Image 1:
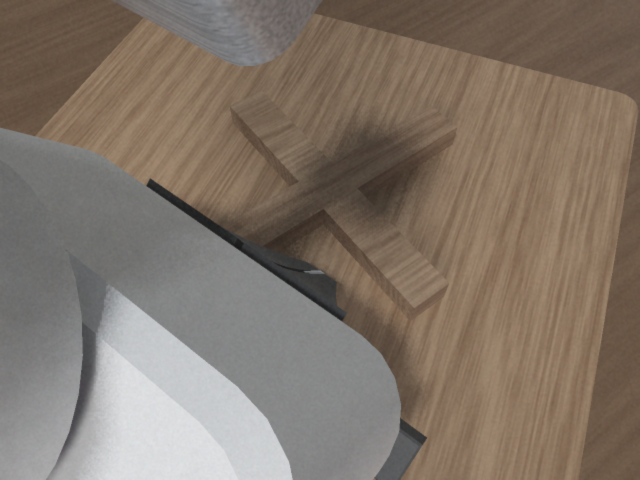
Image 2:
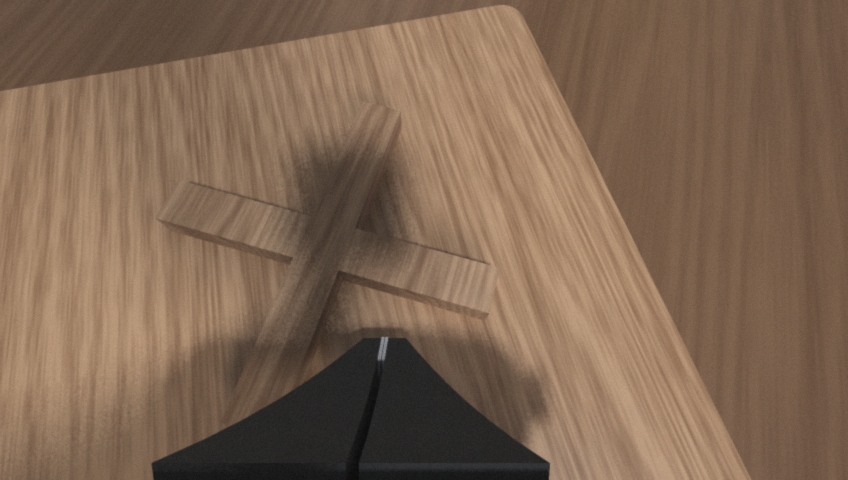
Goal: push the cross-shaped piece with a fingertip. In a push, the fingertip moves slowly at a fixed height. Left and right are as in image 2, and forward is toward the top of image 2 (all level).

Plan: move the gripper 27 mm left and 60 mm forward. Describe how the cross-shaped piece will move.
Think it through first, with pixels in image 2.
The push goes from (385, 360) to (319, 194).
In image 2, it goes mostly up.
The center of mass is at (327, 248).
The push's line passes right of the center of mass.
Pushing up, right of the center of mass, turns it counterclockwise.
Answer: It slides, and turns counterclockwise by about 10° (seen from above).

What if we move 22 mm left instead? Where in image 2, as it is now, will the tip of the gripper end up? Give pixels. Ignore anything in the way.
(314, 359)

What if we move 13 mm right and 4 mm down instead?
(426, 361)

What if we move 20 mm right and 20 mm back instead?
(449, 427)

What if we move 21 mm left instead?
(317, 359)

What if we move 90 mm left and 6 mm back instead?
(92, 378)
